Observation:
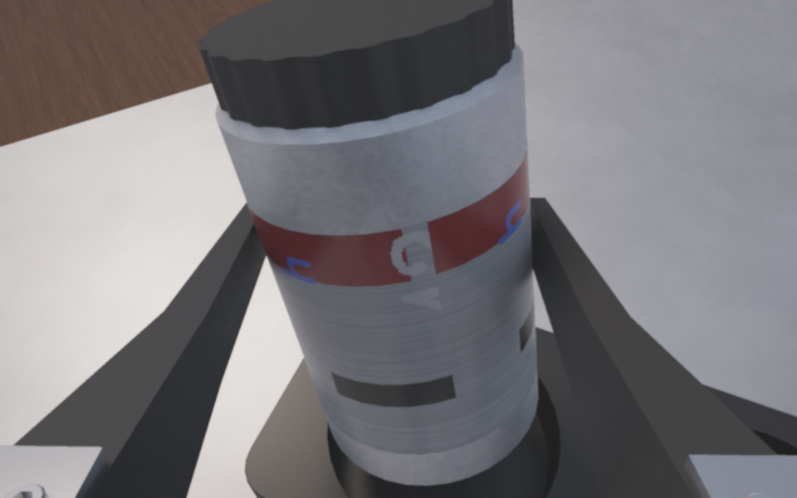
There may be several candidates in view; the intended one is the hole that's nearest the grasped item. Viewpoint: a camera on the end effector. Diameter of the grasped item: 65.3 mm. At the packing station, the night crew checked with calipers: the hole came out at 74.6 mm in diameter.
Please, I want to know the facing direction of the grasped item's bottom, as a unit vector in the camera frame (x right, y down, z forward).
[0.17, 0.81, 0.57]

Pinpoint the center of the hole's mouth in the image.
(443, 423)

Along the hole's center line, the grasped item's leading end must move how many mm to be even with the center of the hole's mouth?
11.0 mm

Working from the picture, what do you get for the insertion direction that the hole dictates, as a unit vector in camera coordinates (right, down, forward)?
[-0.01, 0.63, 0.77]

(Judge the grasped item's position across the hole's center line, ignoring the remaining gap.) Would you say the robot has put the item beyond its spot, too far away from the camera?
Yes

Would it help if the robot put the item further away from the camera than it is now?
No

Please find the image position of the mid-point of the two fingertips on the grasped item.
(398, 214)

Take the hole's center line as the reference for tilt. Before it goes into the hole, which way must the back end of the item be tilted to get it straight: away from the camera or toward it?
The back end must be tilted 14° toward the camera.

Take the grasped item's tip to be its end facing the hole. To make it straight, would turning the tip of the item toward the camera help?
No

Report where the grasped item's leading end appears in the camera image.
(431, 393)

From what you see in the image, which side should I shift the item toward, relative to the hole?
The right

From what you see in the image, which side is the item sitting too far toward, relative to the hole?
The left
